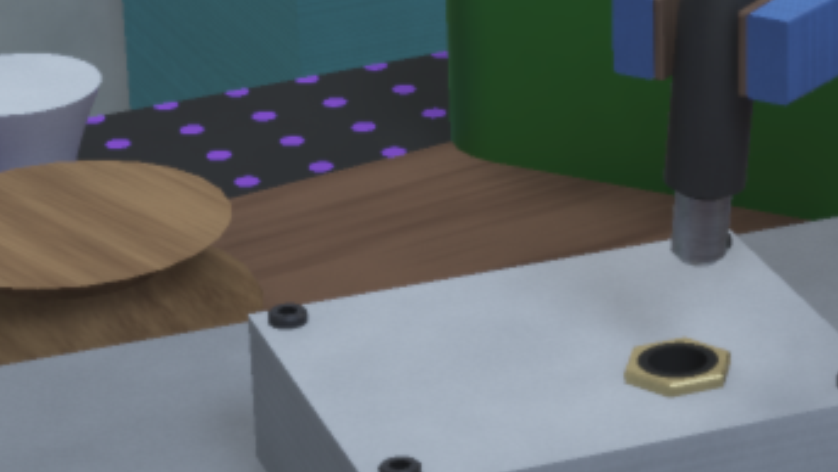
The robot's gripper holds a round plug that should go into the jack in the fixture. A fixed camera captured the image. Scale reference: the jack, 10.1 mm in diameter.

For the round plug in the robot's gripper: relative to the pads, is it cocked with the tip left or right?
Left
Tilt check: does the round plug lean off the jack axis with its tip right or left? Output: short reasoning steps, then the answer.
Tip at (697, 258)
30 mm back along its center line: (712, 91)
If it were straight, that would be at (696, 89)
The difference has a component of 16.6 px right
At about 6.15 px/mm, that's 16.6 / 6.15 = 2.7 mm
Its top leans asin(2.7 / 30) = 5° that way, so its tip points left
So: Left
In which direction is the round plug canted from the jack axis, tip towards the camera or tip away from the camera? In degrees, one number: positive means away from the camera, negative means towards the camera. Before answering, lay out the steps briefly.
If it were straight, the round plug would be seen about 66° from end-on
It's seen about 65° from end-on
Its top leans 66 - 65 = 1° towards the camera, so its tip points away from the camera
So: 1
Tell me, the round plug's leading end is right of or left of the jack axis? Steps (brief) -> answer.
Tip at (697, 258), jack at (677, 360)
Gap along the axis ≈ 17.1 mm
Pushed straight in, it lands at (698, 351)
Its miss has a component of 21.3 px right
Scale that way ≈ 6.0 px/mm
Offset = 21.3 / 6.0 = 3.6 mm
So: Right
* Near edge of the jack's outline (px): (677, 373)
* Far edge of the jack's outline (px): (677, 347)
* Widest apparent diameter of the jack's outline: 60 px
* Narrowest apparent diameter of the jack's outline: 26 px
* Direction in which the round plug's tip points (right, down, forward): [-0.10, 0.93, 0.36]
